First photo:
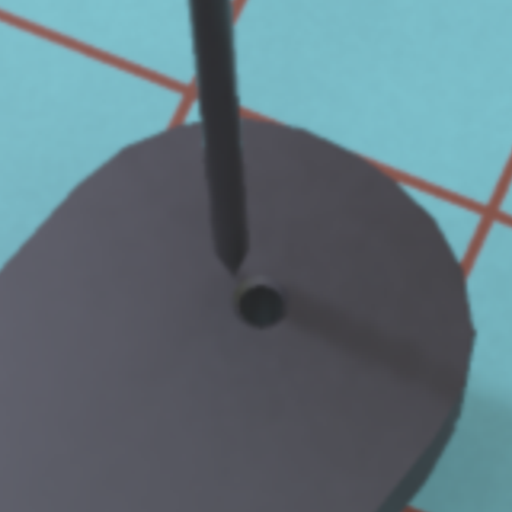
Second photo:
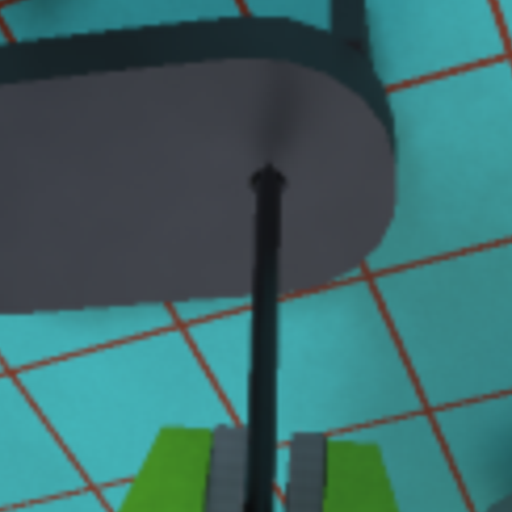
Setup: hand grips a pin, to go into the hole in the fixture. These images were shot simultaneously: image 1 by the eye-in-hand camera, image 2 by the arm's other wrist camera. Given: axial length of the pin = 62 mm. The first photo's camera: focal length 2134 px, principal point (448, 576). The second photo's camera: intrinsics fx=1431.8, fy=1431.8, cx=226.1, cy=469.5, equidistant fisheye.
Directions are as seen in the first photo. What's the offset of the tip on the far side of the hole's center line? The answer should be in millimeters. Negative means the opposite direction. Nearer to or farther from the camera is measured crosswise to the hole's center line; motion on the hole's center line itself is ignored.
+1.8
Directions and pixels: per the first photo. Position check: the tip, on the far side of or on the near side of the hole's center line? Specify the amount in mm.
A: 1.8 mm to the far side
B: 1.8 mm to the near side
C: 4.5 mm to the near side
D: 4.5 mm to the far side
A
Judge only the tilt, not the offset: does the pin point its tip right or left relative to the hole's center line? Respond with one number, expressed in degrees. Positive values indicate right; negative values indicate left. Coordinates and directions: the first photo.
+1
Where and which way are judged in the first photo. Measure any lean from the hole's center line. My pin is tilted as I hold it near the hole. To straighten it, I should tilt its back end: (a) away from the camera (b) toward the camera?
b
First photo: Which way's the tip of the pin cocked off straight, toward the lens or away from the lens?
Toward
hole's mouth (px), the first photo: (261, 302)
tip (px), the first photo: (233, 273)
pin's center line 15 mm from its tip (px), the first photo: (221, 134)
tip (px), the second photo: (269, 163)
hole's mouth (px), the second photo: (268, 183)
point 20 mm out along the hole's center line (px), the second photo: (257, 337)
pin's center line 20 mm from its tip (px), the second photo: (265, 307)
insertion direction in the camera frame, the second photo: [0.06, -0.75, 0.66]
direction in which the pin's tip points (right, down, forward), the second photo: [0.04, -0.72, 0.69]
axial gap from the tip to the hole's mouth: 0.2 mm
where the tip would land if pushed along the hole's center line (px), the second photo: (269, 162)
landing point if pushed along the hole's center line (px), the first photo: (233, 274)
